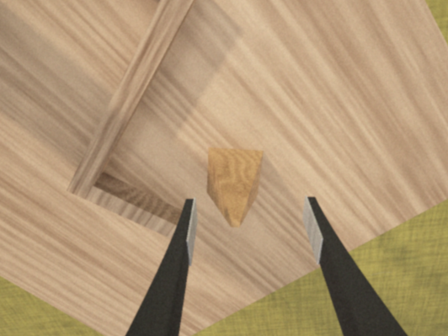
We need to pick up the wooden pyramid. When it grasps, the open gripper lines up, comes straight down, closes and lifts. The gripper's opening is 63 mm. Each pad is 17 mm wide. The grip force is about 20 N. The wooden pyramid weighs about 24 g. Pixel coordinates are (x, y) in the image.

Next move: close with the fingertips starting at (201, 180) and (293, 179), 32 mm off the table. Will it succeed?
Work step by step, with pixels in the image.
Way in: clear.
The fingers overlap it by 19 mm from their tips.
Width at the pads: 22 mm
Once gripped, the pads press on it about 20° from head-on.
Weight: about 24 g
Center of mass: (234, 184), 8 mm horizontally from the middle of where it's gripped
The pads can hold that.
Answer: Yes.
